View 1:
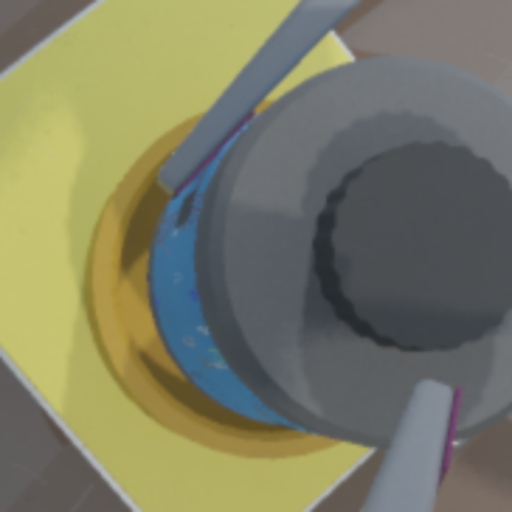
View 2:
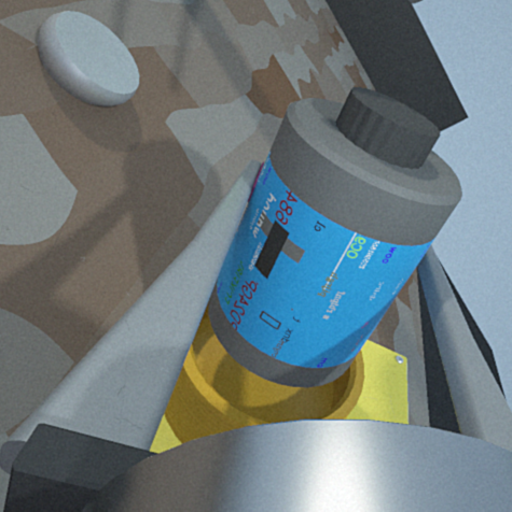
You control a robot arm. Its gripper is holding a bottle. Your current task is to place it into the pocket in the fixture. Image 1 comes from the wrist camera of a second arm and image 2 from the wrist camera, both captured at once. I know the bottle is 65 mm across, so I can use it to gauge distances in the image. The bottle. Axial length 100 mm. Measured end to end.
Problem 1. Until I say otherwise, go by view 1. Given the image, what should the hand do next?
It's lined up and straight, so guide it straight in.
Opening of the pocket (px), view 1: (272, 277)
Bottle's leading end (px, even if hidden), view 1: (289, 278)
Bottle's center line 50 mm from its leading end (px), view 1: (347, 264)
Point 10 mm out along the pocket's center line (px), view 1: (282, 275)
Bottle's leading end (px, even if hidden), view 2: (284, 320)
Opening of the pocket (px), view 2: (277, 339)
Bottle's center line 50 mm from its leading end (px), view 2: (333, 228)
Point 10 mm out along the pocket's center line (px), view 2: (285, 323)
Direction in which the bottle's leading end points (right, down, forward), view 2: [-0.41, 0.81, 0.41]
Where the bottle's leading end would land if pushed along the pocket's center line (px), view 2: (274, 338)
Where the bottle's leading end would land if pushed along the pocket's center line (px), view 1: (278, 280)
